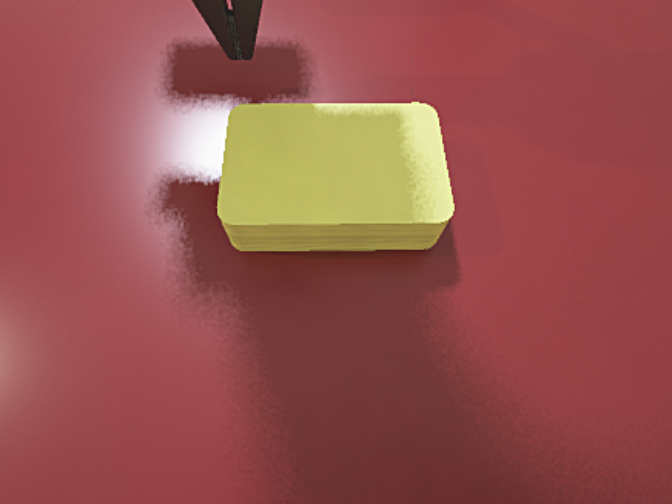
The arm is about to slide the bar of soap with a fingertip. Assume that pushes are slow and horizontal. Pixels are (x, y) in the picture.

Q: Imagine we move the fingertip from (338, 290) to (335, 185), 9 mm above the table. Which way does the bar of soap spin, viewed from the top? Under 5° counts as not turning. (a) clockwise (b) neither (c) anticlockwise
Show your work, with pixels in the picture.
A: In the picture, it goes mostly up.
The center of mass is at (333, 175). Projected to the push's height, it's at (333, 180).
The push's line passes through the center of mass.
Pushing up, through the center of mass, slides it with almost no turn.
Answer: b
